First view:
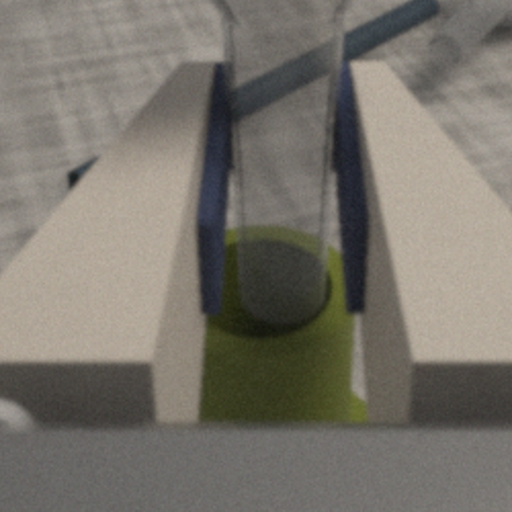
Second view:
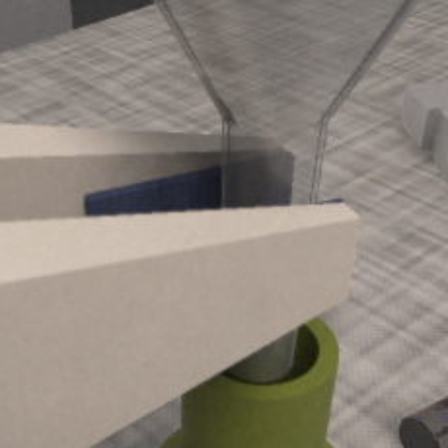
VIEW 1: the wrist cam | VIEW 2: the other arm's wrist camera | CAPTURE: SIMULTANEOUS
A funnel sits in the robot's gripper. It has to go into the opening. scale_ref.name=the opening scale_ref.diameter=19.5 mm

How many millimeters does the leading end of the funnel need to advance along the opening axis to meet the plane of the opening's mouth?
0 mm
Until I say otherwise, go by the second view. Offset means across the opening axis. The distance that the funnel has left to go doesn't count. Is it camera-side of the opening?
Yes.
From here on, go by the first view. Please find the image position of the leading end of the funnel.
(282, 293)
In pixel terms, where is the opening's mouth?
(260, 285)
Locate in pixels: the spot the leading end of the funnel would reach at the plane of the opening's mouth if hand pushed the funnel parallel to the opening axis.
(282, 294)
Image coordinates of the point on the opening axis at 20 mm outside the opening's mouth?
(258, 162)
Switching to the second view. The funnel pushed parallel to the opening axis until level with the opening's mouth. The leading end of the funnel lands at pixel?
(258, 359)
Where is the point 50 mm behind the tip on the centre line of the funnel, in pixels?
(280, 48)
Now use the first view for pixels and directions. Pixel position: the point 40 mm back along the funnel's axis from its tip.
(282, 22)
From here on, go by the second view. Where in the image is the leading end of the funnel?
(258, 358)
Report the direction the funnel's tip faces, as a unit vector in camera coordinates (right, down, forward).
[0.04, 0.76, 0.65]
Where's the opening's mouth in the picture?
(259, 345)
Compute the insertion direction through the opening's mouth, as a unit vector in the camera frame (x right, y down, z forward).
[0.04, 0.76, 0.65]
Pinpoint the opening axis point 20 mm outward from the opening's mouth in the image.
(267, 242)
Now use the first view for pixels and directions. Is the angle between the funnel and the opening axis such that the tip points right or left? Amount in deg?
0°
